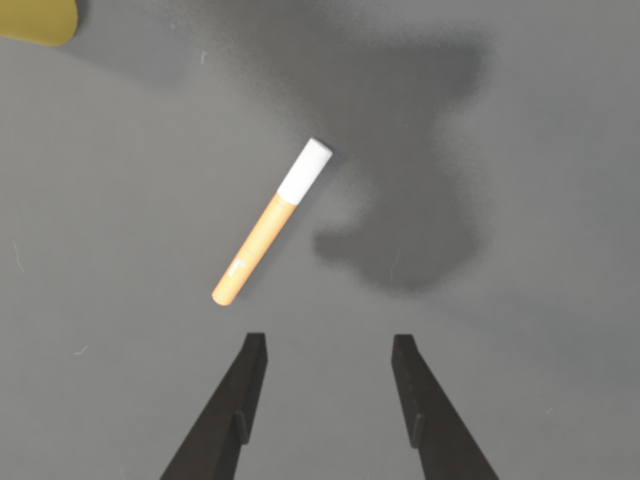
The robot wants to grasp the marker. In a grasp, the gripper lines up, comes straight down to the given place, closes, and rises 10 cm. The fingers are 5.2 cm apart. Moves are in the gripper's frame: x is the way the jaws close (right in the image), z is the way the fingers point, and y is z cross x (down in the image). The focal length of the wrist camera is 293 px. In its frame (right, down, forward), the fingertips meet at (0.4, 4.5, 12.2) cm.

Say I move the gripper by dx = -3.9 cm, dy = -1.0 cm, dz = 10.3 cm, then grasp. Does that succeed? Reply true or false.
true

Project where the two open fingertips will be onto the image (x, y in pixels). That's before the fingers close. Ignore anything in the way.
(239, 229) and (310, 229)

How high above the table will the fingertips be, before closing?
0.3 cm

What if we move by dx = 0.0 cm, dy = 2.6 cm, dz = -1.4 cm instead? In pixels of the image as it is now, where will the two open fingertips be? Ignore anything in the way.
(266, 420) and (392, 422)

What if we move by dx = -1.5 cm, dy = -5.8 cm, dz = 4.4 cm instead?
(242, 184) and (352, 183)

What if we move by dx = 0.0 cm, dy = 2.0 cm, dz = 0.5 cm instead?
(272, 371) and (386, 373)

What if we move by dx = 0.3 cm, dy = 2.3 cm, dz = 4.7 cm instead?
(290, 317) and (377, 318)

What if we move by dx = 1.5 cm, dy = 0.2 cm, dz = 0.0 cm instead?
(302, 350) and (427, 351)

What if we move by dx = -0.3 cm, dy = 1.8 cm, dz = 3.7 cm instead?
(277, 321) and (370, 322)

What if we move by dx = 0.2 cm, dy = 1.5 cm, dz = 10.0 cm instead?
(297, 262) and (367, 262)
